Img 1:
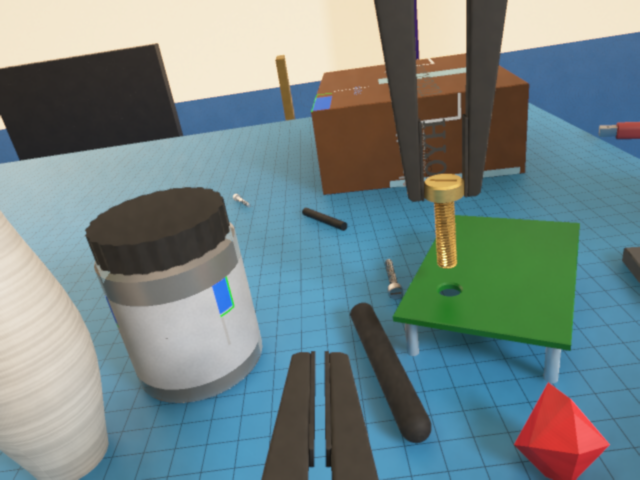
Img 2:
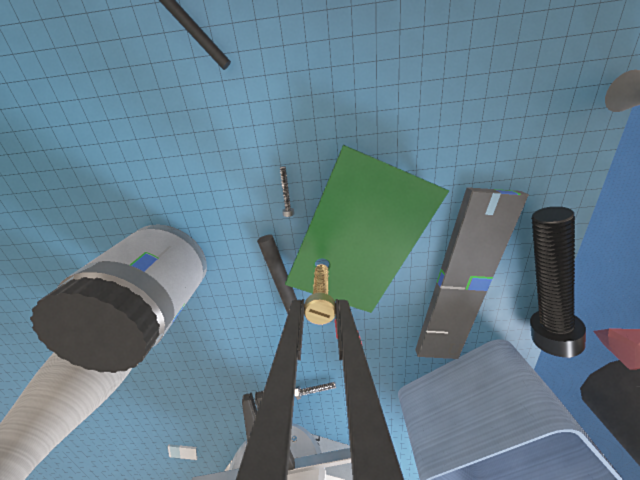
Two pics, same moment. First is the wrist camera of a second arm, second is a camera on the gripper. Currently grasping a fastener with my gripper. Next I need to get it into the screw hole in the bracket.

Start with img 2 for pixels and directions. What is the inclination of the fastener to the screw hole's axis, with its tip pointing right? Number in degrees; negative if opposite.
+1
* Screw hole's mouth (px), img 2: [322, 265]
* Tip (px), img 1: [447, 264]
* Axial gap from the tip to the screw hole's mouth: 10.2 mm
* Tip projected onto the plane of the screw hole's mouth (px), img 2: [321, 260]
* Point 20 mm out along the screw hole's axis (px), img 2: [321, 284]
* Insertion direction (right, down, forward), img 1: [0.14, 0.88, 0.45]
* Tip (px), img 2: [321, 269]
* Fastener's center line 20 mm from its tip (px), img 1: [445, 221]
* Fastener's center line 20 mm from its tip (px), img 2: [320, 290]
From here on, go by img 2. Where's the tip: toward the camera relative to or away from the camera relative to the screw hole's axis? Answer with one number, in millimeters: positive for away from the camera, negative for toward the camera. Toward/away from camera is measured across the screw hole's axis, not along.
-3.6
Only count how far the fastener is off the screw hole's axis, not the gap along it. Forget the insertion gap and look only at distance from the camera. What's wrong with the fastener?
Too close to the camera.
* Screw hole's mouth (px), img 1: [449, 289]
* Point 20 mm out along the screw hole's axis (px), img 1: [448, 247]
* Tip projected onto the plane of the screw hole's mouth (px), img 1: [447, 284]
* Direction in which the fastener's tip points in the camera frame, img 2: [0.03, -0.45, 0.89]
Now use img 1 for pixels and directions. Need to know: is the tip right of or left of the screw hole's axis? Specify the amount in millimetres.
0.8 mm left
